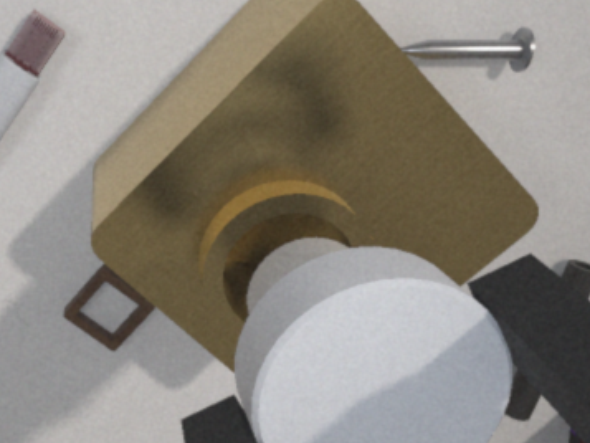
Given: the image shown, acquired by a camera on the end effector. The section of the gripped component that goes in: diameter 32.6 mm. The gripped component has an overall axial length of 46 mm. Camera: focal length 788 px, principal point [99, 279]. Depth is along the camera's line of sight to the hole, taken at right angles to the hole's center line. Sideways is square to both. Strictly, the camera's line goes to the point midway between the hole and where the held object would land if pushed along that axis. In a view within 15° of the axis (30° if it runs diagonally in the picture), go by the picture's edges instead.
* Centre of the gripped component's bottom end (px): [307, 294]
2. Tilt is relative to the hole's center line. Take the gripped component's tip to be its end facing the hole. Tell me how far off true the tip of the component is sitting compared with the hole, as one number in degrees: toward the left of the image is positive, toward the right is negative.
3°
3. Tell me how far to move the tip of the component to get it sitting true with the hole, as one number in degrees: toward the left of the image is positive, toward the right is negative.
-3°
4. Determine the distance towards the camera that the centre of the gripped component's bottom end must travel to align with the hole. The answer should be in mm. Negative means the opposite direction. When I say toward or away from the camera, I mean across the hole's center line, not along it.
-4
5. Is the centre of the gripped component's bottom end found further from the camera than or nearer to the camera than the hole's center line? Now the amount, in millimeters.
Nearer, 4 mm
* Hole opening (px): [289, 275]
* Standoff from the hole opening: 20 mm
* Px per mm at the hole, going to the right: 4.1
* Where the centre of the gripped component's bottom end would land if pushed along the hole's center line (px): [288, 259]
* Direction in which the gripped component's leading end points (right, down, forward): [-0.04, -0.39, 0.92]
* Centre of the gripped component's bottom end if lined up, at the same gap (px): [307, 311]
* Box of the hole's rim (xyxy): [223, 213, 356, 333]
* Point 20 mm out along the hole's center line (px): [308, 312]
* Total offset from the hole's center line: 4 mm
